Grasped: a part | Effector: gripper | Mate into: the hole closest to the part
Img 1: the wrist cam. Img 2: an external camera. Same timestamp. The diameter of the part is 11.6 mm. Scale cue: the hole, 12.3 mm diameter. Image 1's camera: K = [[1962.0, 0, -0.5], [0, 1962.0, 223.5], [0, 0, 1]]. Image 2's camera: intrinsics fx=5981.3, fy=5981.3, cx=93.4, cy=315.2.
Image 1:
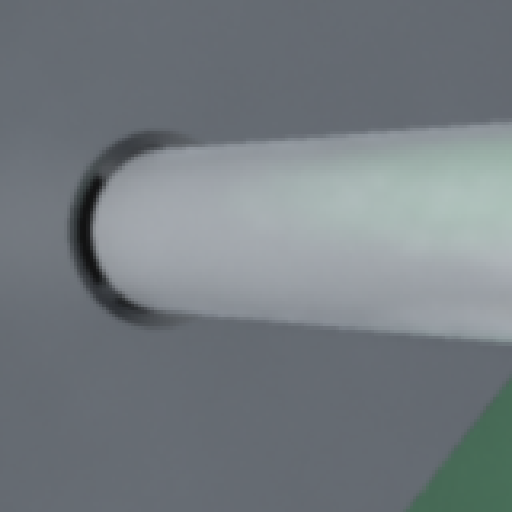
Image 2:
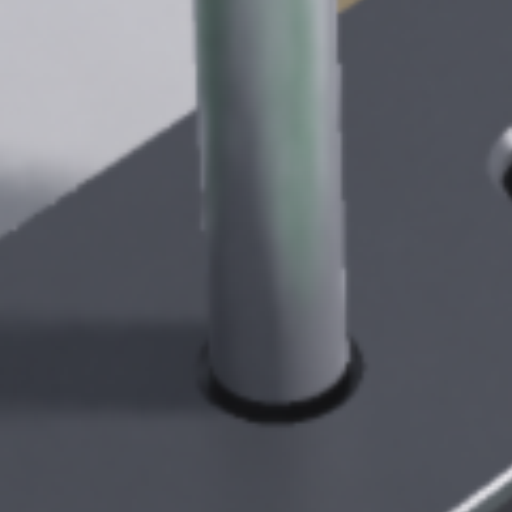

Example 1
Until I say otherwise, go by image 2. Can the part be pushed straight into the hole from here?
Yes. It's lined up and straight, so push it straight in.
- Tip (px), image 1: (166, 230)
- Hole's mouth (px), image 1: (159, 229)
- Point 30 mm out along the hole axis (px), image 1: (387, 230)
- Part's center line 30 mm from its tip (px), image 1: (398, 231)
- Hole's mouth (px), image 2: (279, 368)
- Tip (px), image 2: (278, 357)
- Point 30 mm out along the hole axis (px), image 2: (267, 92)
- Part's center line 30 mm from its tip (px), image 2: (267, 81)
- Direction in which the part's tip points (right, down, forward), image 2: [0.05, 0.76, 0.65]
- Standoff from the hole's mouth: 1.2 mm
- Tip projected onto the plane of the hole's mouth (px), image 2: (279, 367)
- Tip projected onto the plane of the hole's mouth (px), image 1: (159, 230)
